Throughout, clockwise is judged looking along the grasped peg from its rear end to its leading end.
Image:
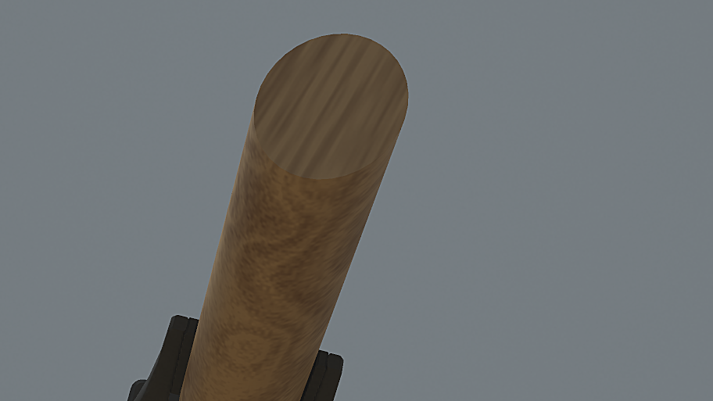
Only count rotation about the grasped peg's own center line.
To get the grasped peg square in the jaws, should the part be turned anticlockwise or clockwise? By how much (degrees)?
clockwise, 13°
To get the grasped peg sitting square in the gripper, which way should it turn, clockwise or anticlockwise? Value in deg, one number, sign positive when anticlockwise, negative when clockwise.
-13
